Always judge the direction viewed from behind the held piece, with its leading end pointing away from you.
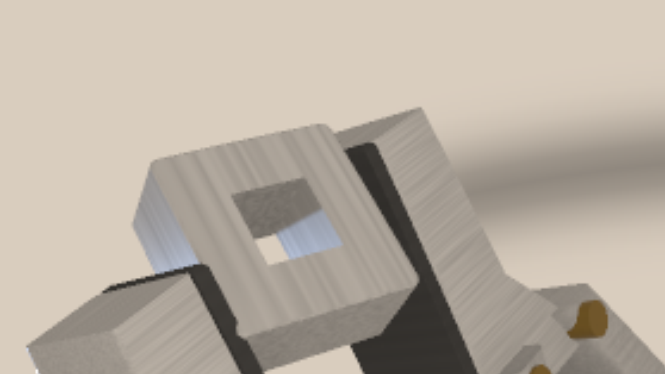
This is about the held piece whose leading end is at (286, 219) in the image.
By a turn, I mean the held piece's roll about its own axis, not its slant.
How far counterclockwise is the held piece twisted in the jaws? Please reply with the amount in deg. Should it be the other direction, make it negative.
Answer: +22
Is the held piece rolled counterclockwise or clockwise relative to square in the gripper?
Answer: Counterclockwise
